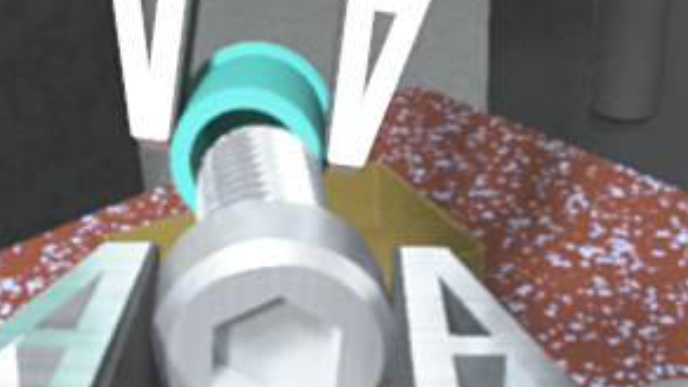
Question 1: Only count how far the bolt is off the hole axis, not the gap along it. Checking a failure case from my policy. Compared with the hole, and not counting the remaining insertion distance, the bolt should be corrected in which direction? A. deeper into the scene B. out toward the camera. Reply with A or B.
A
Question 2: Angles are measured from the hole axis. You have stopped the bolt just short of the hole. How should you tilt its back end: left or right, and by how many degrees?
Left, 7°
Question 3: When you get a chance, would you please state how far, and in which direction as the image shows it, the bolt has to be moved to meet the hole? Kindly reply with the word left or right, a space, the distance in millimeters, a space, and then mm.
left 2.3 mm
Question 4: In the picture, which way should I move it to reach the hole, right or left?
left
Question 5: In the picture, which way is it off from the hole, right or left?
right
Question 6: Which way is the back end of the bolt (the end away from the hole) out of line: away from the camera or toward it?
Away from the camera
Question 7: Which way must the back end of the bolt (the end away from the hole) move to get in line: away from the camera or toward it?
Toward it
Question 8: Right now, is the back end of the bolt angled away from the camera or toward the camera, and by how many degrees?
Away from the camera, 6 degrees
